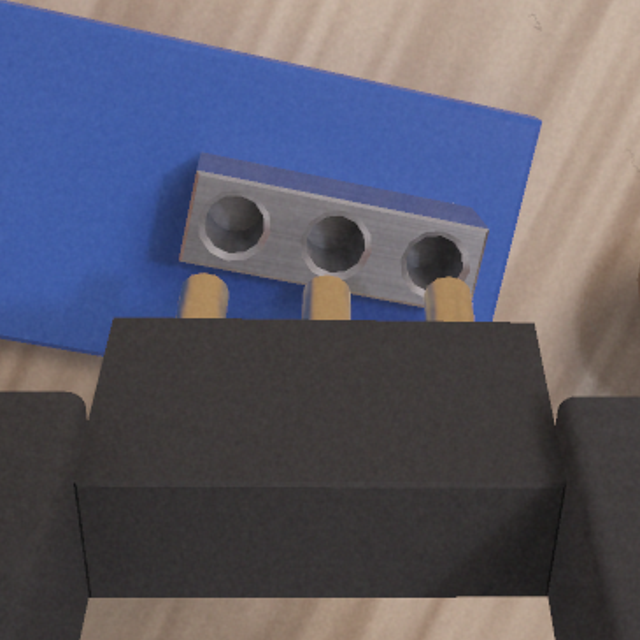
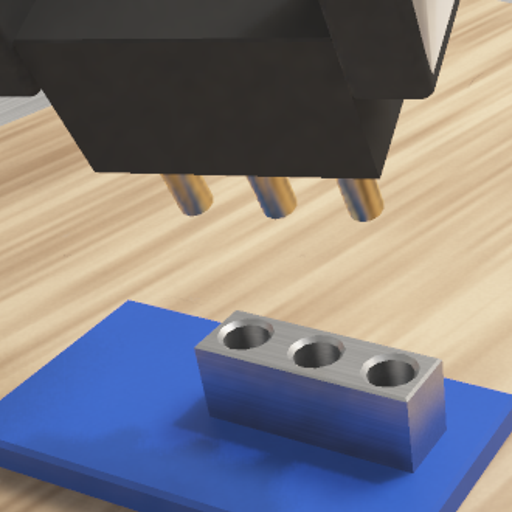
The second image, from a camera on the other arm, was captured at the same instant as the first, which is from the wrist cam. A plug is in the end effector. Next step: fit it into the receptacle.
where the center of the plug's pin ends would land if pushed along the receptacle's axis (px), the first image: (316, 241)
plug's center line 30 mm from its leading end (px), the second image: (192, 15)
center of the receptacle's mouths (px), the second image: (316, 351)

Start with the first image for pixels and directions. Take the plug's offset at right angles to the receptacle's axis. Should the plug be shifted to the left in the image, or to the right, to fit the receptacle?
It should be shifted to the right.
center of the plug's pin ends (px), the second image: (279, 205)
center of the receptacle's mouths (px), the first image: (336, 245)

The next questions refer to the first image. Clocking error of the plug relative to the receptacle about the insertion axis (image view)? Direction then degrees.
CCW 12 deg
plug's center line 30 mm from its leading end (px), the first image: (322, 523)
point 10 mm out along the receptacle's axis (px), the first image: (342, 267)

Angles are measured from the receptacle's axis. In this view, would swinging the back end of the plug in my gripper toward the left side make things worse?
Yes

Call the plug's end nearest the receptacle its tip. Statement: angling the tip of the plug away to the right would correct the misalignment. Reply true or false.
false
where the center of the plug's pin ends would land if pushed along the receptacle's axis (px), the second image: (302, 347)

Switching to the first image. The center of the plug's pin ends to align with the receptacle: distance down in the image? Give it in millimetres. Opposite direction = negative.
+0.6
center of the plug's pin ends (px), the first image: (326, 294)
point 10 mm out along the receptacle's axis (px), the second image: (307, 290)

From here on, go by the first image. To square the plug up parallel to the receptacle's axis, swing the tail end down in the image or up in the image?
up

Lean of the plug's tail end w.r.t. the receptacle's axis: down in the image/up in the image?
down
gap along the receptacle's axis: 22.4 mm
